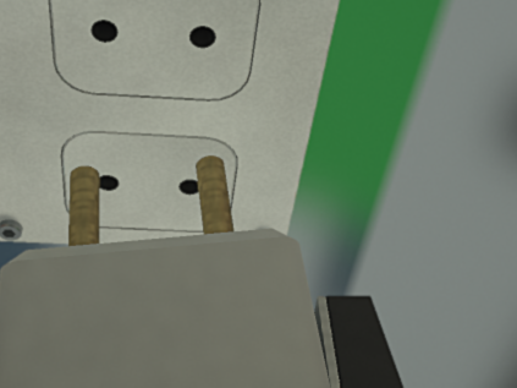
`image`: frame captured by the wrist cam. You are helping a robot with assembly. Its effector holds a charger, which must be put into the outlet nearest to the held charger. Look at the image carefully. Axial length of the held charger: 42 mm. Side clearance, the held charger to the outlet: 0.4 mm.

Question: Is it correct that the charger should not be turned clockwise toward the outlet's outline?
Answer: No
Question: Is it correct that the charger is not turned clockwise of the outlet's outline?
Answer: Yes
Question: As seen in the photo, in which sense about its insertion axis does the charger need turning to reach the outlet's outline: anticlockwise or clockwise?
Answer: clockwise
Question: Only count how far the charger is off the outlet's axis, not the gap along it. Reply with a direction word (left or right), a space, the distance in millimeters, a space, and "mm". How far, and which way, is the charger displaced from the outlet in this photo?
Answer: right 1.1 mm
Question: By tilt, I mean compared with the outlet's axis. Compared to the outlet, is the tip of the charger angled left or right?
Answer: Left.
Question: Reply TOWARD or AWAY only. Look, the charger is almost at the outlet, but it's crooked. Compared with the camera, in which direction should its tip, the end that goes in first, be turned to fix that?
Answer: AWAY
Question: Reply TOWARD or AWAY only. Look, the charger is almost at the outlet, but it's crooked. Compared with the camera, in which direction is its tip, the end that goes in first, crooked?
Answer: TOWARD
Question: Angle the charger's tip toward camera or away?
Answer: away
